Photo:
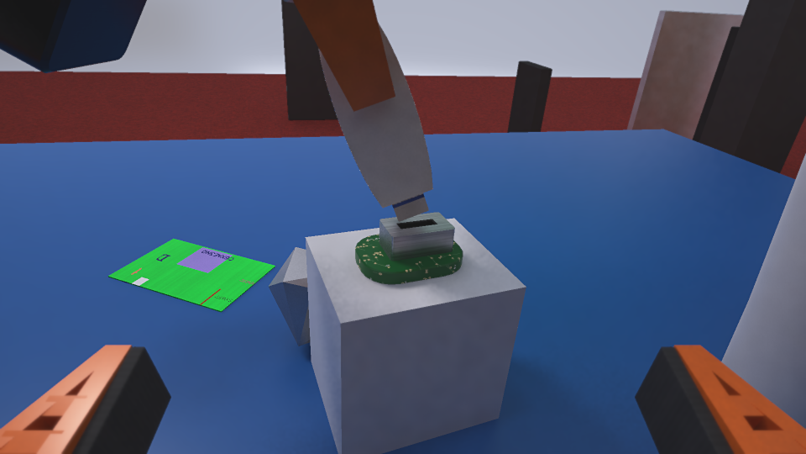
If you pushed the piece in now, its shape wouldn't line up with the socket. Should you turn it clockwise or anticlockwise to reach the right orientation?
Turn it anticlockwise.
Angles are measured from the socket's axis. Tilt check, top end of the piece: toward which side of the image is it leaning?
Left
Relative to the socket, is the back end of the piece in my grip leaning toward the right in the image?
No
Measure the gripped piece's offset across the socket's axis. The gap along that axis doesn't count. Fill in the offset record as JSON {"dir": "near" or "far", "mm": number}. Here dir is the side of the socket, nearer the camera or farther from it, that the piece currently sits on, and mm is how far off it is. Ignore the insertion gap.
{"dir": "far", "mm": 2}
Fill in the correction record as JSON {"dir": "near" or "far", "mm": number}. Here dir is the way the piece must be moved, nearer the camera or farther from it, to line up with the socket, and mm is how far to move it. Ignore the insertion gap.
{"dir": "near", "mm": 2}
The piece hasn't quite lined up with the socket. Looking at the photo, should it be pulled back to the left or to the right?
It should be pulled back to the right.
